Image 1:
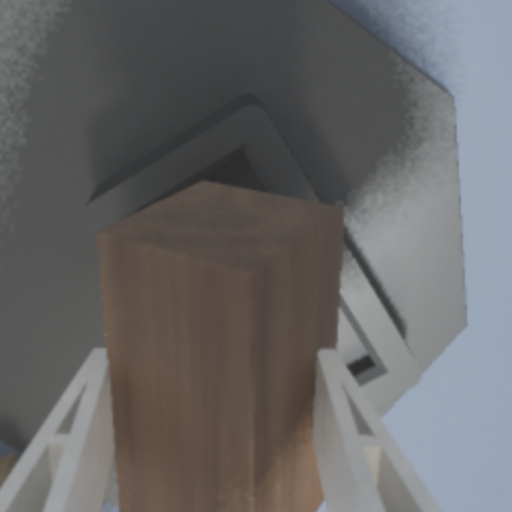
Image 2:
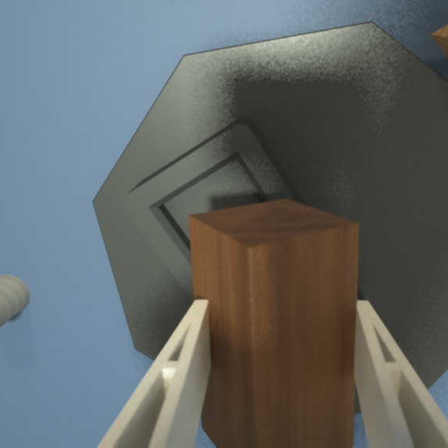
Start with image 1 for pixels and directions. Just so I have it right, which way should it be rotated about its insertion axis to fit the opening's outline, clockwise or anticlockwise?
Anticlockwise
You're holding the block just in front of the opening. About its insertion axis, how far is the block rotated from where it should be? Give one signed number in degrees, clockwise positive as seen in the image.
+32°
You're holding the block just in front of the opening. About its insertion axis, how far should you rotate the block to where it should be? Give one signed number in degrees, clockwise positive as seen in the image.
-32°
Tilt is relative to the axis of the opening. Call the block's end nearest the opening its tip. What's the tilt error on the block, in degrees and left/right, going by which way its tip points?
33° right
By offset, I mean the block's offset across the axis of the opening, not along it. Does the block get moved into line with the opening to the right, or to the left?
left
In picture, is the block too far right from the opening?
Yes
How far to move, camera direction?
2.9 mm away from the camera.
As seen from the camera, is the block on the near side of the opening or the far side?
near
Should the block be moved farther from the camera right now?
Yes
